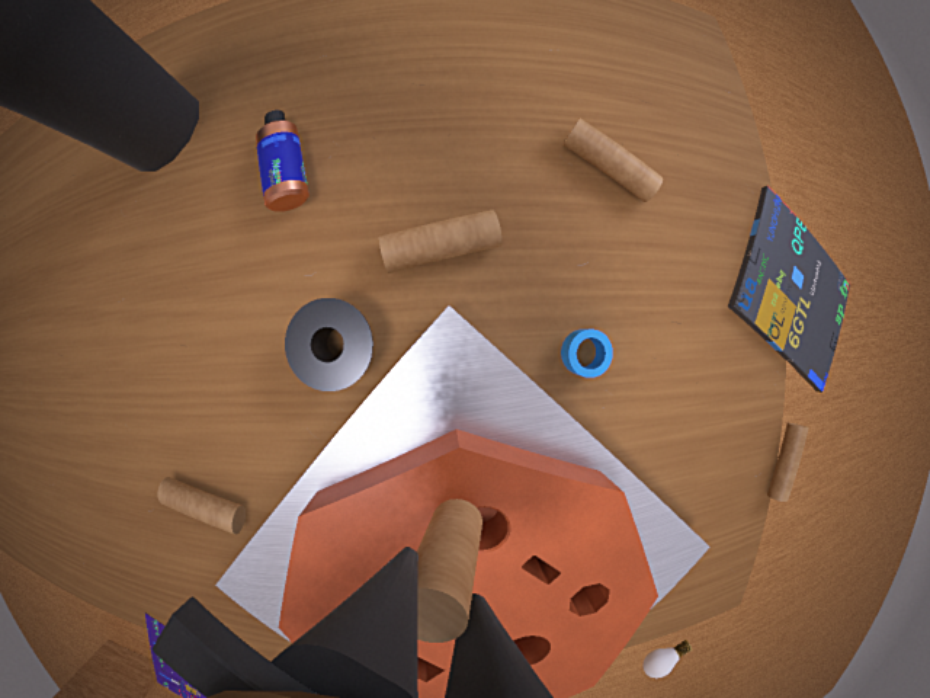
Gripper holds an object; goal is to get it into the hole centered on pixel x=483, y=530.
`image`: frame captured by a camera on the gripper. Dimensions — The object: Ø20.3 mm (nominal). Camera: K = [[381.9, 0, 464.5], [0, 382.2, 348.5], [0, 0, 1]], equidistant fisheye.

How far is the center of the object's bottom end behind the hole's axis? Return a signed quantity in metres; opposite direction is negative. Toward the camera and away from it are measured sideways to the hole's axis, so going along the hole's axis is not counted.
-0.0109

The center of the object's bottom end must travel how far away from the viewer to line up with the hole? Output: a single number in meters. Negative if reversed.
0.0109

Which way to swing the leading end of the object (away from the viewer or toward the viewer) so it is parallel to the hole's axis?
toward

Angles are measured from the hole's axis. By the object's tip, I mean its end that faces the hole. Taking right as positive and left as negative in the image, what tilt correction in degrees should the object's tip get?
-9°

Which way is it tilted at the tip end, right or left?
right
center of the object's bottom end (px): x=457, y=521
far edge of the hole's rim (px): x=486, y=551
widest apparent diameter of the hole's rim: 51 px
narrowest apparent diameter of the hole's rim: 42 px
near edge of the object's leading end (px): x=453, y=499
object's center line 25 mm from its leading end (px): x=448, y=552
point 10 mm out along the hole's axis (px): x=485, y=542
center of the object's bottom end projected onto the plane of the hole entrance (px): x=456, y=512
